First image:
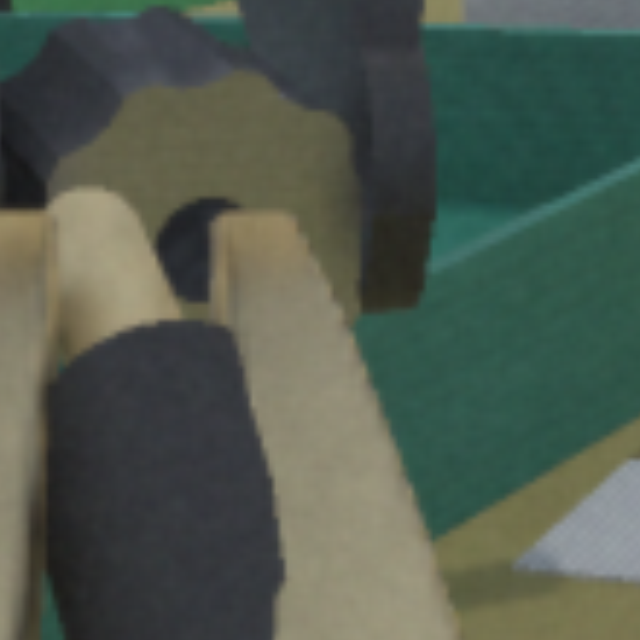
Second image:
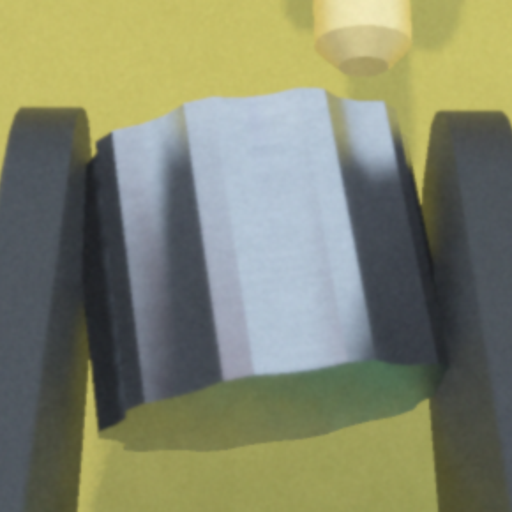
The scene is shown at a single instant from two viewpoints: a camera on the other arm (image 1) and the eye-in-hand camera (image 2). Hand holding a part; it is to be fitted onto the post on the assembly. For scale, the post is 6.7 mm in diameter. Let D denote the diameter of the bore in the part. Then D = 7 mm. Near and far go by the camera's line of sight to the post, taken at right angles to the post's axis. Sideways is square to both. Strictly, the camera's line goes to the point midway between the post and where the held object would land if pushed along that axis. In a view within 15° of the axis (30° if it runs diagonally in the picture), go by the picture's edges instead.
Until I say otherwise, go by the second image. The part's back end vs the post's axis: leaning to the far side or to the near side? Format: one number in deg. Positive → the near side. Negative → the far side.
0
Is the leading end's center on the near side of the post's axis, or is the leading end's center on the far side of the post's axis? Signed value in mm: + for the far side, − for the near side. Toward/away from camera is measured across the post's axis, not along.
2.9
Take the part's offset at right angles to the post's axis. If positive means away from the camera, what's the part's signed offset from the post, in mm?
+2.9 mm
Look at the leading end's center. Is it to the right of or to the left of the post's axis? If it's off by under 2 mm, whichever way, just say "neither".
left
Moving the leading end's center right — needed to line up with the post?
yes
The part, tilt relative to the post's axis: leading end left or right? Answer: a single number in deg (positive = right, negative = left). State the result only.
-9
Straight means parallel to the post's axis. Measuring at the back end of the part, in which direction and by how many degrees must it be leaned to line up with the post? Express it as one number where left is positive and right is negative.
+9°
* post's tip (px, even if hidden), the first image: [84, 233]
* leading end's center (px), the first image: [207, 250]
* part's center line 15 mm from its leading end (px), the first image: [137, 181]
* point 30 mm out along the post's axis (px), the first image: [31, 98]
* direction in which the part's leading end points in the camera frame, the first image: [0.29, 0.32, -0.90]
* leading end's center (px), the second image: [239, 158]
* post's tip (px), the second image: [363, 66]
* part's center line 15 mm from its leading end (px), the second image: [274, 375]
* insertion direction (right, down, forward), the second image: [0.00, -0.90, 0.44]
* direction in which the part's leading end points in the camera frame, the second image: [-0.15, -0.89, 0.44]
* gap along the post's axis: 5.5 mm
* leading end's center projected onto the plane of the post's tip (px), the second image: [240, 85]
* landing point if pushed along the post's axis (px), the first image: [221, 279]
